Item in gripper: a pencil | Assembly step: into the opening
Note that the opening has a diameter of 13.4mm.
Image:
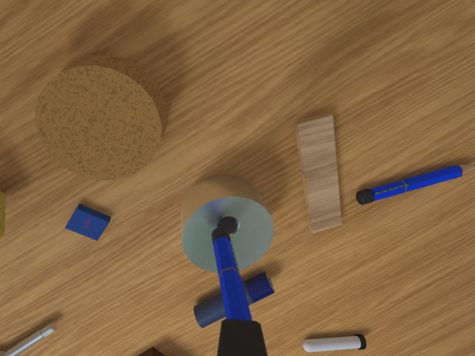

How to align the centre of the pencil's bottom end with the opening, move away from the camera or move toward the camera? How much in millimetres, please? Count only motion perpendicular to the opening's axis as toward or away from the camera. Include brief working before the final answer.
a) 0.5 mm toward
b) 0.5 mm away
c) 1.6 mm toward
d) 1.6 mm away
Leading end at x=220, y=233, opening at x=227, y=226
Gap along the axis ≈ 7.1 mm
Pushed straight in, it lands at x=218, y=226
Its miss has a component of 2.1 px toward the camera
Scale that way ≈ 1.32 px/mm
Offset = 2.1 / 1.32 = 1.6 mm
Answer: d

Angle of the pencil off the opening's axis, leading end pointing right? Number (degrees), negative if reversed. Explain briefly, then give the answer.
Leading end at x=220, y=233
50 mm back along its center line: x=234, y=298
If it were straight, that would be at x=234, y=298
The difference has a component of 0.0 px right
At about 2.21 px/mm, that's 0.0 / 2.21 = 0.0 mm
Its rear end leans asin(0.0 / 50) = 0° that way
Answer: 0

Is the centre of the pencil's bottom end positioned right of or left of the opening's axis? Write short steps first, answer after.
Leading end at x=220, y=233, opening at x=227, y=226
Gap along the axis ≈ 7.1 mm
Pushed straight in, it lands at x=218, y=226
Its miss has a component of 9.3 px left
Scale that way ≈ 1.62 px/mm
Offset = 9.3 / 1.62 = 5.7 mm
Answer: Left

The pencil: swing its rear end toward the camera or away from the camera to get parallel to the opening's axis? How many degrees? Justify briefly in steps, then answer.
If it were straight, the pencil would be seen about 37° from end-on
It's seen about 37° from end-on
Its rear end leans 37 - 37 = 0°
Answer: 0°
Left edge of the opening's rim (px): x=217, y=229
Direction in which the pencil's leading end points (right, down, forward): [-0.18, -0.44, 0.88]
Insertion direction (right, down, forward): [-0.18, -0.44, 0.88]
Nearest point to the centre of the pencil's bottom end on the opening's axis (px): x=229, y=233
